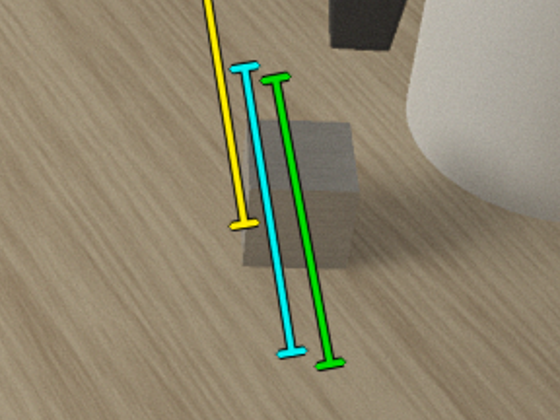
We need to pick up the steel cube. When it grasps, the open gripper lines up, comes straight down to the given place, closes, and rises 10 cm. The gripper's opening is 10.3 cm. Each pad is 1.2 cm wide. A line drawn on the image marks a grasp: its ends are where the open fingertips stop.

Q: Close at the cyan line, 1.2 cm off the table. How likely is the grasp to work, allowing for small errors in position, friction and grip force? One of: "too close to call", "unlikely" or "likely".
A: likely
